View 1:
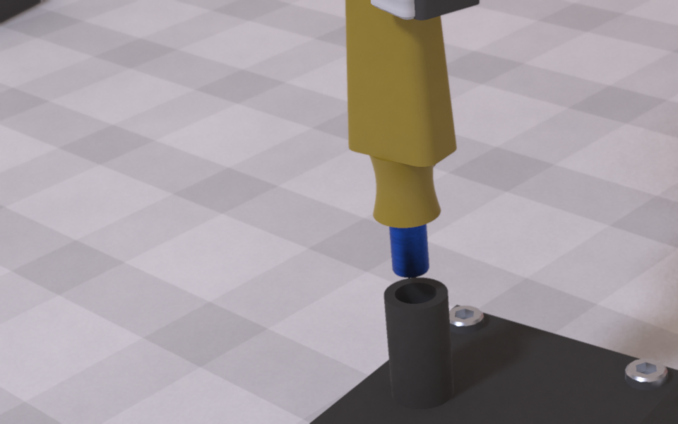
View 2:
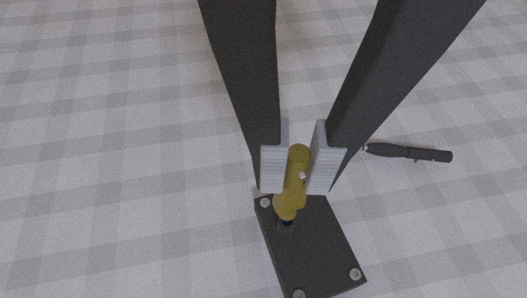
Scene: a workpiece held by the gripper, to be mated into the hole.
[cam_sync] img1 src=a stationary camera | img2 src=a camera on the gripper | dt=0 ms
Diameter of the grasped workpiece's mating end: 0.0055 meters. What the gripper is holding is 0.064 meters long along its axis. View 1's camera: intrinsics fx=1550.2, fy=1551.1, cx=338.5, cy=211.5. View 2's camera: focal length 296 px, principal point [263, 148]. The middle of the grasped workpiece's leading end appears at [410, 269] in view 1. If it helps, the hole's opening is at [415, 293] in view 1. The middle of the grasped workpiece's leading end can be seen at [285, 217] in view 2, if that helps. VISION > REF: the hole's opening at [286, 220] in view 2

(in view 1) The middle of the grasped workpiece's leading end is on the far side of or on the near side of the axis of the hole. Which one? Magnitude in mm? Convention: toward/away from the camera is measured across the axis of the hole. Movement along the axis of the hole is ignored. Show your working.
View 1: tip at [410, 269], hole at [415, 293]
View 2: tip at [285, 217], hole at [286, 220]
Let g be the gap along the axis, d the offset away from view 1's camera, and s the offset to the right in view 1
s ≈ -0.5 mm
In view 1 it looks 3.6 mm out along the axis: 0.87 g + 0.5 d = 3.6
In view 2 it looks -1.2 mm across the axis (right is positive): -0.95 d + 0.33 s = -1.2
Solving: g = 3.5 mm, d = 1.1 mm
Final answer: Far side, 1.1 mm

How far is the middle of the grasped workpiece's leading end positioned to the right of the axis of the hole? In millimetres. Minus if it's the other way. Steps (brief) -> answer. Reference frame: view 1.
Tip at [410, 269], hole at [415, 293]
Gap along the axis ≈ 3.5 mm
Pushed straight in, it lands at [412, 289]
Its miss has a component of 3.1 px left
Scale that way ≈ 6.69 px/mm
Offset = 3.1 / 6.69 = 0.5 mm
Final answer: -0.5

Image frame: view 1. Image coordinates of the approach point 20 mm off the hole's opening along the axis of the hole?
[407, 172]

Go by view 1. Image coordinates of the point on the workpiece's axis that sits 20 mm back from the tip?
[402, 147]

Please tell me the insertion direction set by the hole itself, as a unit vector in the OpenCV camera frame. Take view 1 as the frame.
[0.08, 0.89, 0.45]

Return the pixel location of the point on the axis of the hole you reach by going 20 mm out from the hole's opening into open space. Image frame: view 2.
[290, 206]

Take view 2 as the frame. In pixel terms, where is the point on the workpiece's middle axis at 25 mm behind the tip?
[289, 198]

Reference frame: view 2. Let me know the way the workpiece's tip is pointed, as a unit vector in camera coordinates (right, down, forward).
[-0.02, 0.55, 0.84]

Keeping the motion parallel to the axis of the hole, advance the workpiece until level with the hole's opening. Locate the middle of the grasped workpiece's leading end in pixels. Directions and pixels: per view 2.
[284, 220]

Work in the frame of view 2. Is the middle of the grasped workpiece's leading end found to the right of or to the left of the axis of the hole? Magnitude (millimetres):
Left, 1.2 mm

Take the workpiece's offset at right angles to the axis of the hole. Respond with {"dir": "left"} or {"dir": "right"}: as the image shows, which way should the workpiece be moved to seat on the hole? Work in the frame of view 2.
{"dir": "right"}
